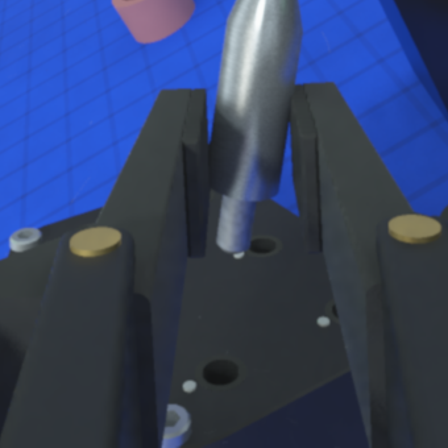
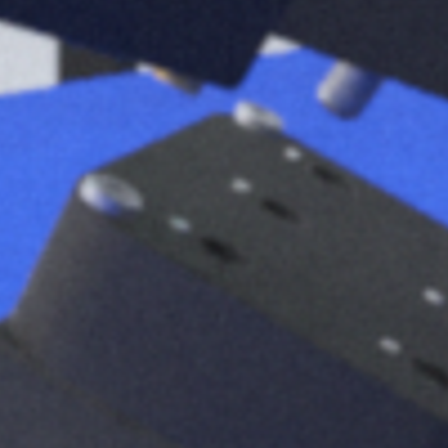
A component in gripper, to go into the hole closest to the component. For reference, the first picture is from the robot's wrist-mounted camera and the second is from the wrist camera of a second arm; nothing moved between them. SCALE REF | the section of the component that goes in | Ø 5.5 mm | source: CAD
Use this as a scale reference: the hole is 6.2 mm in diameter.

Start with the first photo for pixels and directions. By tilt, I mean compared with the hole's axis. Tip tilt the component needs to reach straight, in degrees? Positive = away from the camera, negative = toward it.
+2°
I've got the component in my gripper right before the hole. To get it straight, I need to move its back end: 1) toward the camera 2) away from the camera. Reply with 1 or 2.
1
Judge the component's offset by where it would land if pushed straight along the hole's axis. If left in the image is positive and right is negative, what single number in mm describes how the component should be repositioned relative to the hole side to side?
+3.1 mm
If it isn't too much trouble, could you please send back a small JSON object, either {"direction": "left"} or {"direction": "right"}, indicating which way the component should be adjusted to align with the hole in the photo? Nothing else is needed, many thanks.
{"direction": "left"}
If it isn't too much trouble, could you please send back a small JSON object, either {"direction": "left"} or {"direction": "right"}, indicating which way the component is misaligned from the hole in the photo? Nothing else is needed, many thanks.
{"direction": "right"}
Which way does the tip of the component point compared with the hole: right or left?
Left
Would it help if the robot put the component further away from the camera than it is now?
No
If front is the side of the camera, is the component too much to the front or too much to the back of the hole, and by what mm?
Too much to the back, 1.9 mm.
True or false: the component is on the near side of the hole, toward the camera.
False
